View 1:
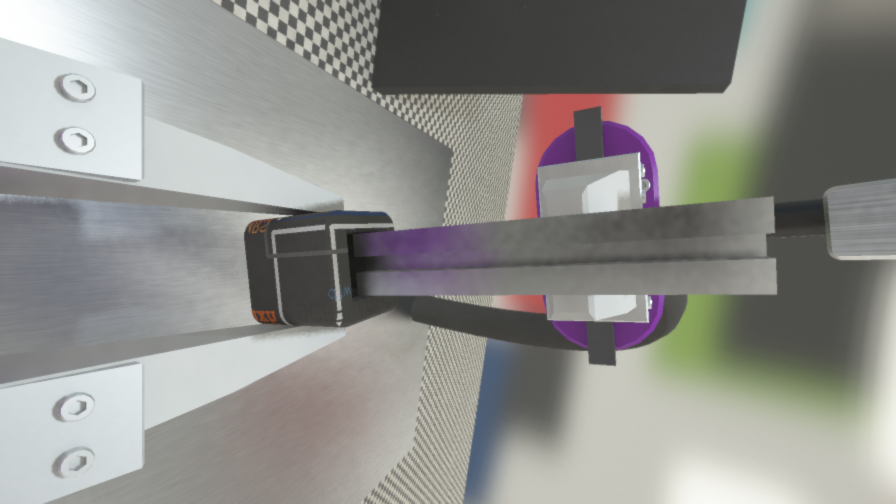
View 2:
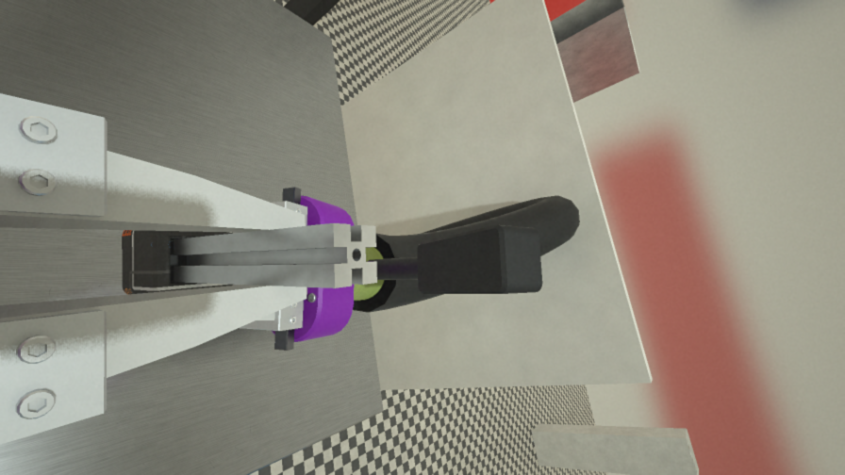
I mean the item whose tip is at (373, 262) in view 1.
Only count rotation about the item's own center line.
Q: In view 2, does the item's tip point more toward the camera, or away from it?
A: Away
